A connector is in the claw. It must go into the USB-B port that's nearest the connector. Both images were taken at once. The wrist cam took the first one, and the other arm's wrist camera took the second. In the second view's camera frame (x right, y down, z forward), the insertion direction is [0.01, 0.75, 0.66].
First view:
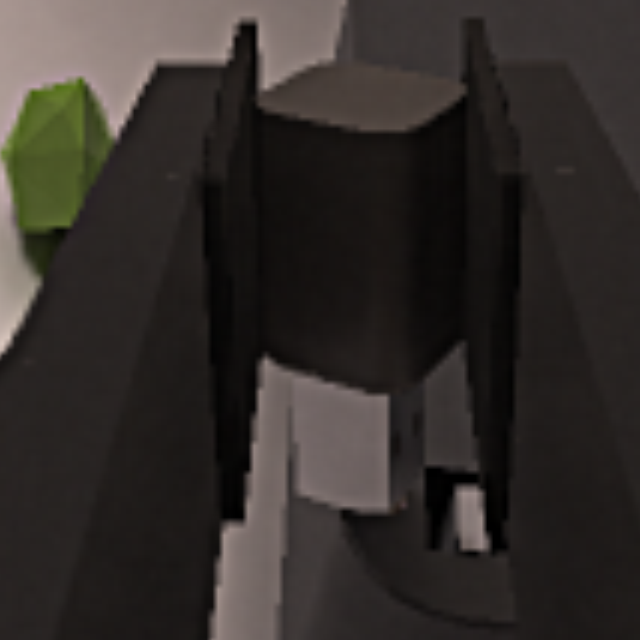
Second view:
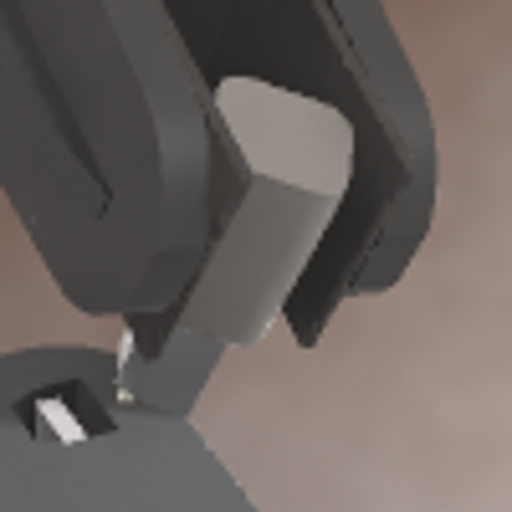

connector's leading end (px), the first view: [364, 482]
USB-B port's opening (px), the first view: [474, 512]
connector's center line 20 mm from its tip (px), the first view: [362, 250]
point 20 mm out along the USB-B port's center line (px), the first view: [546, 336]
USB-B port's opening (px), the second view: [61, 413]
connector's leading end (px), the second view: [153, 376]
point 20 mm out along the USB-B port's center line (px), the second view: [68, 233]
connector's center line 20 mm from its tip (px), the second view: [232, 228]
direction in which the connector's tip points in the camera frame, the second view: [-0.29, 0.59, 0.75]
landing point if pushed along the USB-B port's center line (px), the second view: [152, 390]
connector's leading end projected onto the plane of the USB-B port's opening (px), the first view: [359, 496]

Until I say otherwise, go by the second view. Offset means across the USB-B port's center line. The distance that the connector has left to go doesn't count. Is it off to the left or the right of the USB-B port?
right

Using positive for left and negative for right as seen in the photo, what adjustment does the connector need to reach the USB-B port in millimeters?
+8.3 mm

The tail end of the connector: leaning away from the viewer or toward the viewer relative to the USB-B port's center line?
toward

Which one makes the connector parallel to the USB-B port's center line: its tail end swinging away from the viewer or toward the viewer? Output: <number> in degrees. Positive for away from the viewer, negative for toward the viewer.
9

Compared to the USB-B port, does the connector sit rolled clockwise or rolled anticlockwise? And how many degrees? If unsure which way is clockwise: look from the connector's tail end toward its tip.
31° clockwise

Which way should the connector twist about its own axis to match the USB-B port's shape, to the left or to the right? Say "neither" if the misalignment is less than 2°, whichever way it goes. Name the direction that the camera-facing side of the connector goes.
right

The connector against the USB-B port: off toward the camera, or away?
away

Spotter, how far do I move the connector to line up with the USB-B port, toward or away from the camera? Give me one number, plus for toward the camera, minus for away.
+4.1 mm

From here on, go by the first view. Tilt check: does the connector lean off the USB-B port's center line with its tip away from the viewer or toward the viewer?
toward

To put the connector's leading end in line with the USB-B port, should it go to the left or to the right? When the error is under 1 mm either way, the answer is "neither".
right
